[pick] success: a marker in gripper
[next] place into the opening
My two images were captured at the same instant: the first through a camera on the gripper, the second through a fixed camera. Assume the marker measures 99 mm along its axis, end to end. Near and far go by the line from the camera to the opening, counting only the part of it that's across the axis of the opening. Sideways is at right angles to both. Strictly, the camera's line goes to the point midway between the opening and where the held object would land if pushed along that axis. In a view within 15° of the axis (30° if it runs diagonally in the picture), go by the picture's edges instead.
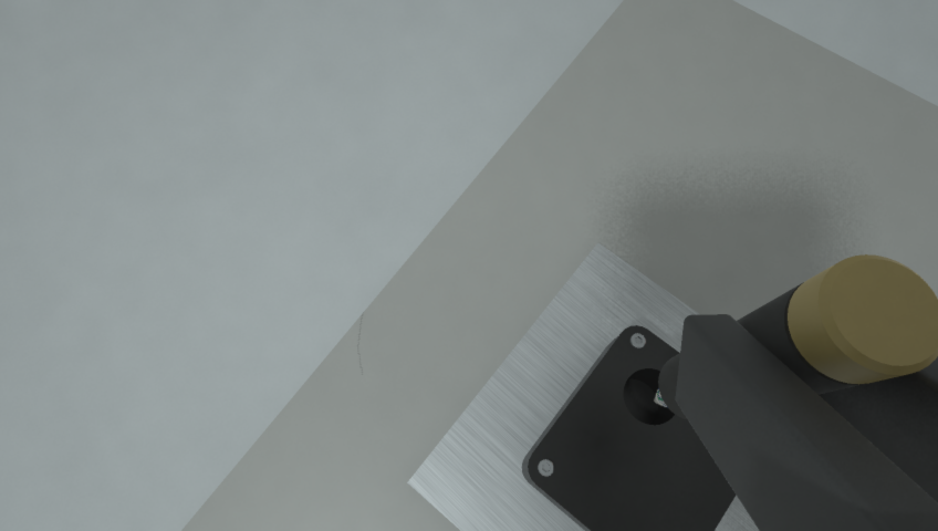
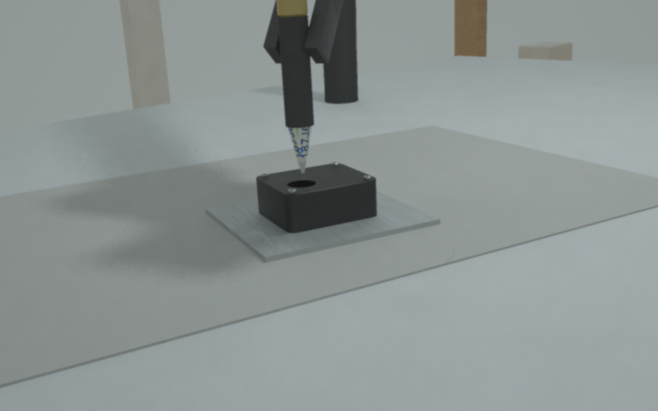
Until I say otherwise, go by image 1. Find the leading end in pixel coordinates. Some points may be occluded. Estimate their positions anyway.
(657, 400)
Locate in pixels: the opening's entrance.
(651, 396)
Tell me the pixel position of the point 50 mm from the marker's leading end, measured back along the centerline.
(728, 372)
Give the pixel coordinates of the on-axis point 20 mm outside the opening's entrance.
(672, 387)
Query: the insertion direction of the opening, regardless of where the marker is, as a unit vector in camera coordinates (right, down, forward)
[0.01, 0.34, 0.94]
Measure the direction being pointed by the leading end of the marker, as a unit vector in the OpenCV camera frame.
[0.00, 0.34, 0.94]
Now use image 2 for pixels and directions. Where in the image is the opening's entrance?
(301, 183)
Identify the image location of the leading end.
(302, 173)
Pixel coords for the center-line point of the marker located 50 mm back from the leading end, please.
(297, 87)
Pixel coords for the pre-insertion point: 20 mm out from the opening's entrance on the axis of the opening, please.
(299, 150)
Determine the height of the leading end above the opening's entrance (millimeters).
6 mm
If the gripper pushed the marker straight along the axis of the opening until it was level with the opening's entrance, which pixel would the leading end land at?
(303, 183)
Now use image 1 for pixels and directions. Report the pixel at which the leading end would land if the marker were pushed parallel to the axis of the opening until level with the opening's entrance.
(651, 402)
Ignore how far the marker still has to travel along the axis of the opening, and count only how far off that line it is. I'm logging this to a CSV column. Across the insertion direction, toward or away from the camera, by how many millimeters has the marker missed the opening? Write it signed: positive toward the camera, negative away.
1
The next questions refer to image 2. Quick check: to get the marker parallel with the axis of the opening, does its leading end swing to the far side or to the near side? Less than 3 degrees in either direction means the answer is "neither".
neither
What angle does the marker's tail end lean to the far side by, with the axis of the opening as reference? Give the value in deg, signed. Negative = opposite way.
0
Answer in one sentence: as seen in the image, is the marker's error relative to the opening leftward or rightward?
Its error is rightward.
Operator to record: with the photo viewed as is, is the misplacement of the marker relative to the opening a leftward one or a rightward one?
Rightward
